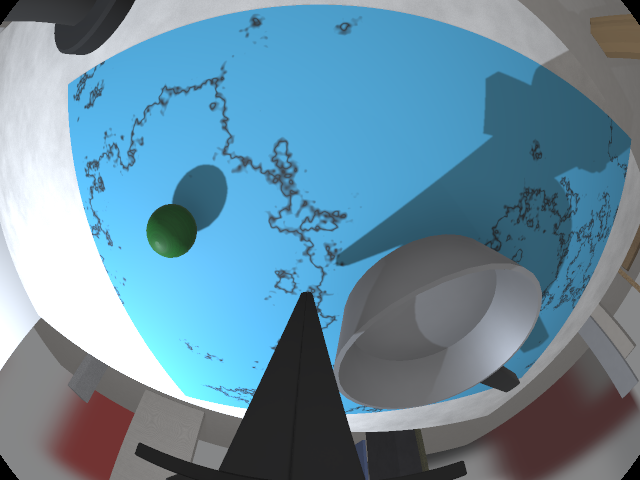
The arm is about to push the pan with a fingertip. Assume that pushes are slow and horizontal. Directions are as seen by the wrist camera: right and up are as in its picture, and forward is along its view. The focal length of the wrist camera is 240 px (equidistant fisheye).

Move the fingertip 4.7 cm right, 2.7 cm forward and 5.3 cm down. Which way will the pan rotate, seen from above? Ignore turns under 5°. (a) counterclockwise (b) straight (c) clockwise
a

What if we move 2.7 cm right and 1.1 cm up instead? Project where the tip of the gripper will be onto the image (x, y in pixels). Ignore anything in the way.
(352, 278)

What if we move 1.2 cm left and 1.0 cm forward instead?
(289, 292)
